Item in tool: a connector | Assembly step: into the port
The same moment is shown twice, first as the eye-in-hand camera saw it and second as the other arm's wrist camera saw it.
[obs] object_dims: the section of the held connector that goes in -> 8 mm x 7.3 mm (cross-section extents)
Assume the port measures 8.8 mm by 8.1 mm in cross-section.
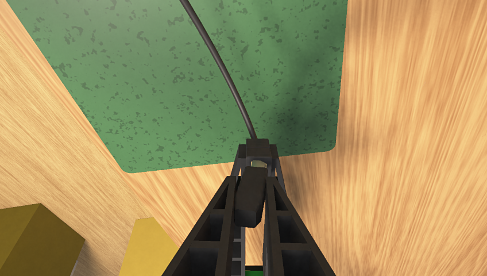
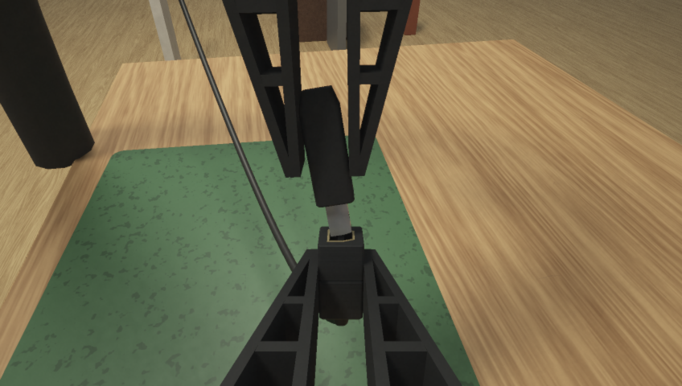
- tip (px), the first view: [258, 166]
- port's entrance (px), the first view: [258, 169]
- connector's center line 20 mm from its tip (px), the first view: [254, 183]
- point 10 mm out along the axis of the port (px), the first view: [259, 177]
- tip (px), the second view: [341, 230]
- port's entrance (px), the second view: [341, 235]
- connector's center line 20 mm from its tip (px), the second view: [331, 177]
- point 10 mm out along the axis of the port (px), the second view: [341, 208]
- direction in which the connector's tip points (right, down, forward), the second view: [0.16, 0.93, 0.33]
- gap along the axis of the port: 0.7 mm
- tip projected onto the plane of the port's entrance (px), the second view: [341, 232]
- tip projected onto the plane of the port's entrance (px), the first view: [258, 165]

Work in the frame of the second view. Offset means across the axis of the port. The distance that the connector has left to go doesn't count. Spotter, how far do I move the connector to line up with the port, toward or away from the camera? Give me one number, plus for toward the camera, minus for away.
+2.2 mm

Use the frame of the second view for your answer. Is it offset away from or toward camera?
Away

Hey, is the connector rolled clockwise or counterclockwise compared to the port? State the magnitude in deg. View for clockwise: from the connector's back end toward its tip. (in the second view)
0°

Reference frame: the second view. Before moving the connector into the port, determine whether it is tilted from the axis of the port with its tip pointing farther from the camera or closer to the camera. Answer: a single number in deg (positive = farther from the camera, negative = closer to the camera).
0

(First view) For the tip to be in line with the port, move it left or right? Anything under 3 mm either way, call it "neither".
neither
